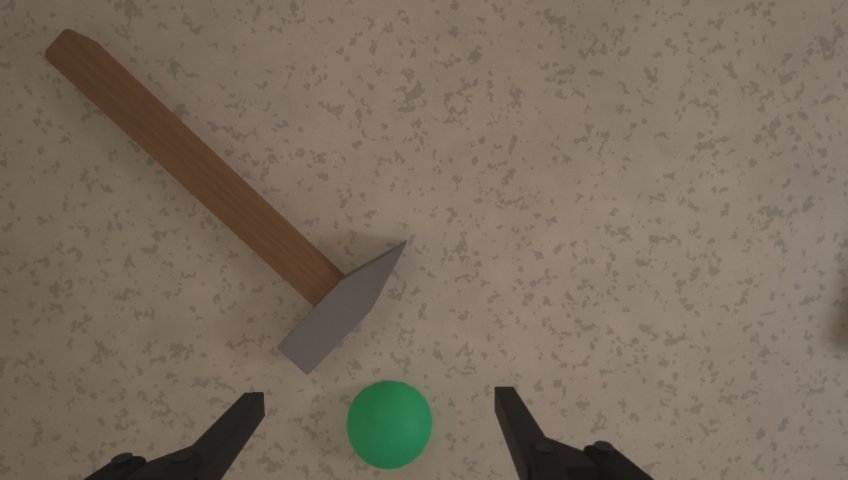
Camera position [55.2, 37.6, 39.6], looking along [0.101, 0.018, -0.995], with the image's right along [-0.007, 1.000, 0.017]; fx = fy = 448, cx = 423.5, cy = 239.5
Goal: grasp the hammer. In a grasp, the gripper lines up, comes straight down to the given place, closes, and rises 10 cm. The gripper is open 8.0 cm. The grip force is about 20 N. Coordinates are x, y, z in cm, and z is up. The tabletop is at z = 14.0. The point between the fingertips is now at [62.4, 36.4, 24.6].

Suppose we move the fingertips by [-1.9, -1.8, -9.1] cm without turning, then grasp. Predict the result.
It's held firmly, and lifts cleanly.

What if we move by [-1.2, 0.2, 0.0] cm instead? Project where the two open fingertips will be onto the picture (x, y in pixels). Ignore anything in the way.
[269, 369] and [500, 364]

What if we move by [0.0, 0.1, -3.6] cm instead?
[294, 365] and [481, 361]

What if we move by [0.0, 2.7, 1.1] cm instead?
[335, 420] and [581, 414]

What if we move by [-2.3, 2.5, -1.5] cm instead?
[343, 327] and [555, 323]
